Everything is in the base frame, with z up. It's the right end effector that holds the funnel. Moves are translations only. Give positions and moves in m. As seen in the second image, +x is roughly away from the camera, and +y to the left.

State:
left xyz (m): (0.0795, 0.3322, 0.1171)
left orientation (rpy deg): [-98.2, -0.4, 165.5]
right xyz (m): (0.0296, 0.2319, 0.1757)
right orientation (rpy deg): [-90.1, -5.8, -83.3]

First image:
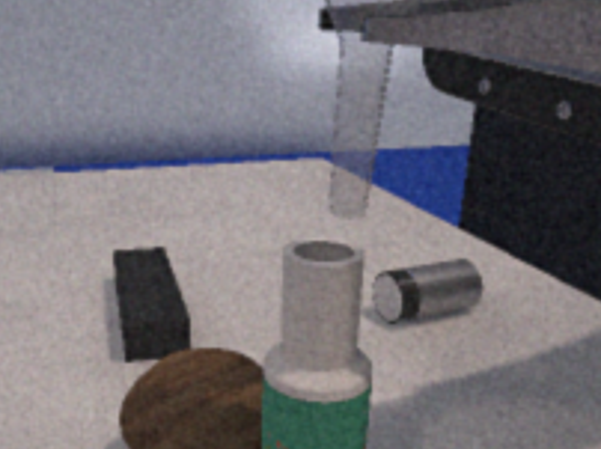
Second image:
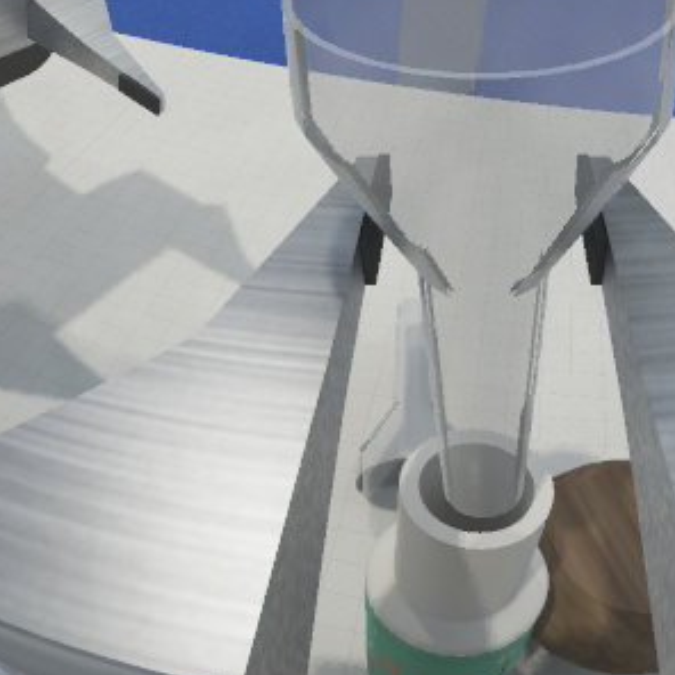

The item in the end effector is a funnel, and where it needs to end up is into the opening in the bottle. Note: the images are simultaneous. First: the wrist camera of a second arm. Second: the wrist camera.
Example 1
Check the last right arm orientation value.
[-90.1, -5.8, -83.3]
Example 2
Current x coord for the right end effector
0.0296 m
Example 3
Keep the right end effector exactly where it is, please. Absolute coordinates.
(0.0296, 0.2319, 0.1757)
